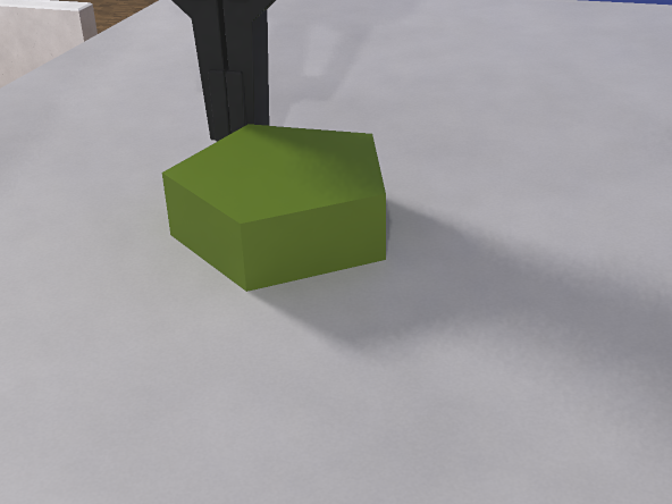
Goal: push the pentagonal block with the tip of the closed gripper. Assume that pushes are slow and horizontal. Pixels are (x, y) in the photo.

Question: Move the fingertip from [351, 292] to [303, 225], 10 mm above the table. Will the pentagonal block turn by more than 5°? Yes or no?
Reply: No
